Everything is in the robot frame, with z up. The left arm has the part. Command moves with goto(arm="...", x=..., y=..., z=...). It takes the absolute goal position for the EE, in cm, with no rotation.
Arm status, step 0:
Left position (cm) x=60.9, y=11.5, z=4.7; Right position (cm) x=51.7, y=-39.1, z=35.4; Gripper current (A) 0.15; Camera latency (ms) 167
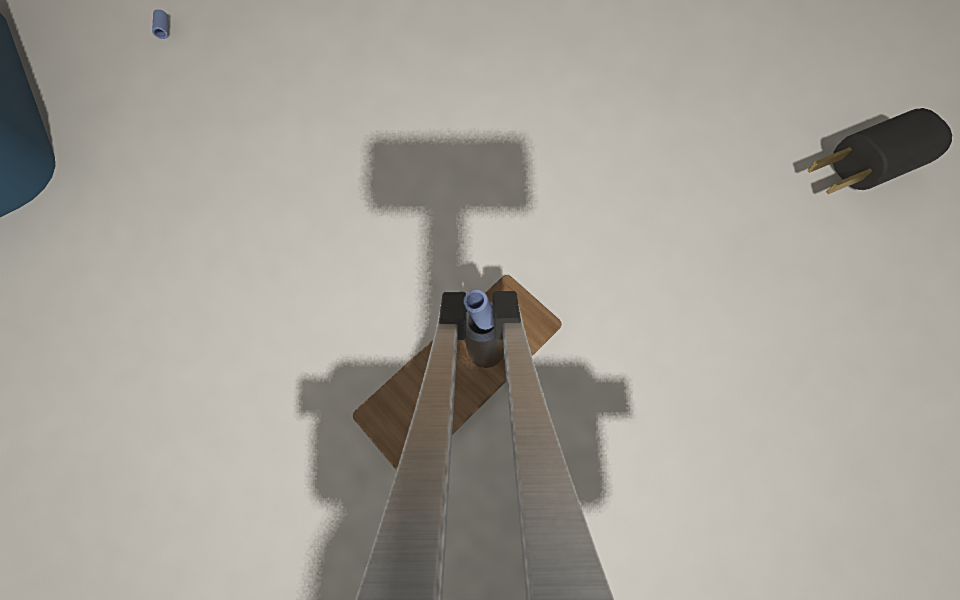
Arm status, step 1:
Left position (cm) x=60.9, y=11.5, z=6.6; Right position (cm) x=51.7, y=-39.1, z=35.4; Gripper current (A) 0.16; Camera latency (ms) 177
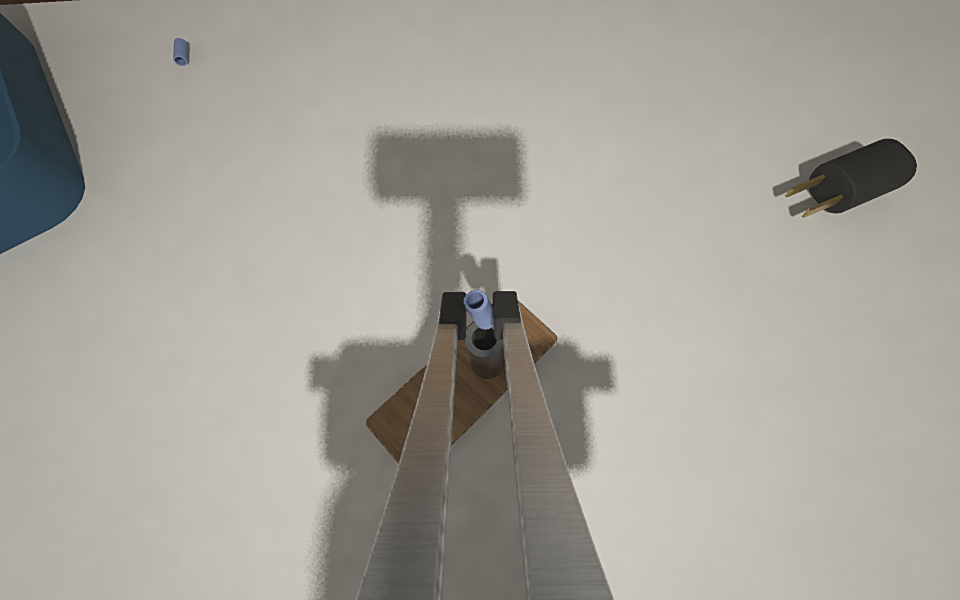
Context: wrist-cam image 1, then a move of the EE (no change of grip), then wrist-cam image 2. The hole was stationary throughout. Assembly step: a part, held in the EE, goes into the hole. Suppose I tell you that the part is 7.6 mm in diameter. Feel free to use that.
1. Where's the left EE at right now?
x=60.9, y=11.5, z=6.6
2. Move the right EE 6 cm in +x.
goto(arm="right", x=57.7, y=-39.1, z=35.4)
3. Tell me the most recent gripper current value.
0.16 A
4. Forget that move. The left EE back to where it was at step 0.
goto(arm="left", x=60.9, y=11.5, z=4.7)
